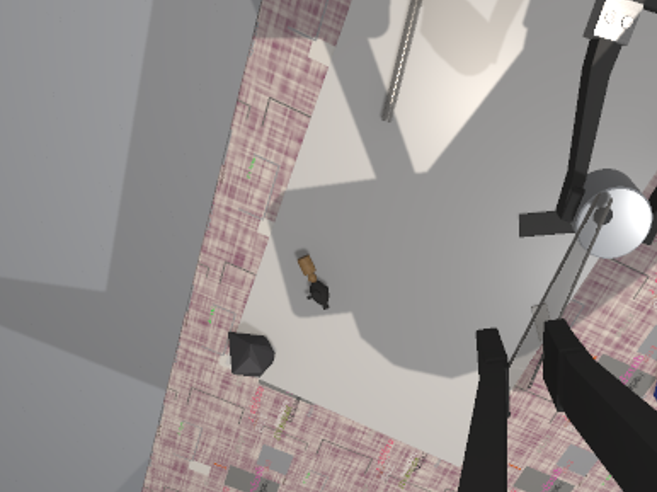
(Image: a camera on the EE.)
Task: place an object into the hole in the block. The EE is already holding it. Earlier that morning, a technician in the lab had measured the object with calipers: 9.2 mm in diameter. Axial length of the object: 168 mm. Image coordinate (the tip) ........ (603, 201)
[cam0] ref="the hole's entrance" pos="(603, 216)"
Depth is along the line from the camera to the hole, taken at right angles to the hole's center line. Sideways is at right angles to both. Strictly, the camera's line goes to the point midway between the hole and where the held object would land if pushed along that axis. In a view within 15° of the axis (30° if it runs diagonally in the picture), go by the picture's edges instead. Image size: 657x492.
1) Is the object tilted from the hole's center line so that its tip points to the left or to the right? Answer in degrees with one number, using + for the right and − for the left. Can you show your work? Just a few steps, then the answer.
Tip at (603, 201)
50 mm back along its center line: (586, 236)
If it were straight, that would be at (624, 235)
The difference has a component of 32.9 px to the left
At about 2.43 px/mm, that's 32.9 / 2.43 = 13.5 mm
Its tail end leans asin(13.5 / 50) = 16° that way, so its tip points to the right
=> 16
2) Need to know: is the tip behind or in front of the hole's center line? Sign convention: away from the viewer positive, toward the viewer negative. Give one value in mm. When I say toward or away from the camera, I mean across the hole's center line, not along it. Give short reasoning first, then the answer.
Tip at (603, 201), hole at (603, 216)
Gap along the axis ≈ 2.0 mm
Pushed straight in, it lands at (602, 199)
Its miss has a component of 14.0 px toward the viewer
Scale that way ≈ 1.78 px/mm
Offset = 14.0 / 1.78 = 7.9 mm
=> -7.9
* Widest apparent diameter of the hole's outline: 21 px
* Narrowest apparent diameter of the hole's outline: 18 px
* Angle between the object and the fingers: 26°
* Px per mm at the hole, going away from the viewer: 1.8
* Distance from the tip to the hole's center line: 8.7 mm
